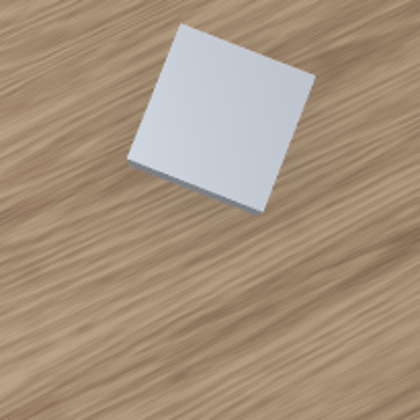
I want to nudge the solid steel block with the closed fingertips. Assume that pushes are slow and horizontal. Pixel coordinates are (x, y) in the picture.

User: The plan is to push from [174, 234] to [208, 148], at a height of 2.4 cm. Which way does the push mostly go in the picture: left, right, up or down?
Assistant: up

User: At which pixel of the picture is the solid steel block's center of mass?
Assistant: [219, 122]

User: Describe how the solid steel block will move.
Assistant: It slides along with almost no turn.
